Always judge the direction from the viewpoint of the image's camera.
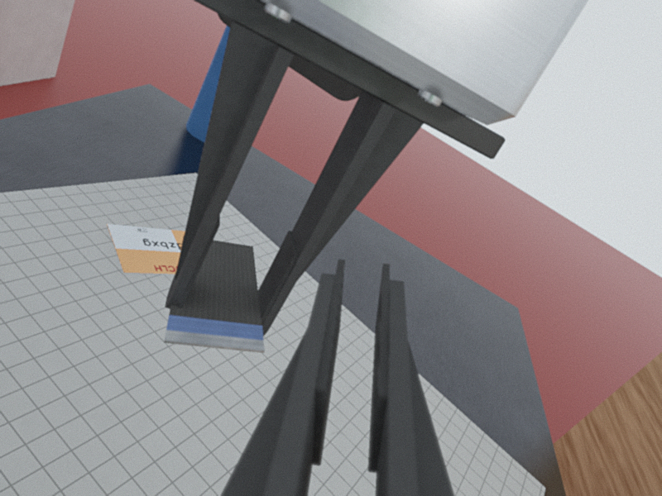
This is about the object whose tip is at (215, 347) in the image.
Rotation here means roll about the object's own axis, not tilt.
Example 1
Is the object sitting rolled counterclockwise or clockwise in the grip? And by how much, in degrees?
counterclockwise, 12.6°
